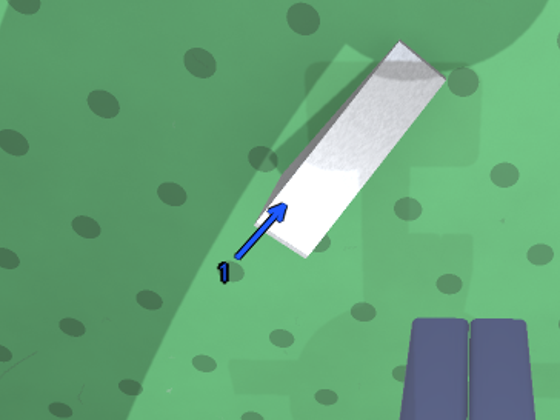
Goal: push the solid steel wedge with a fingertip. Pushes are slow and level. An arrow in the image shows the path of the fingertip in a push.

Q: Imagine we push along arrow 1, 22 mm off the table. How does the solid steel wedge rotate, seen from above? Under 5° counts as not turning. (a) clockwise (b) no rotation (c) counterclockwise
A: b
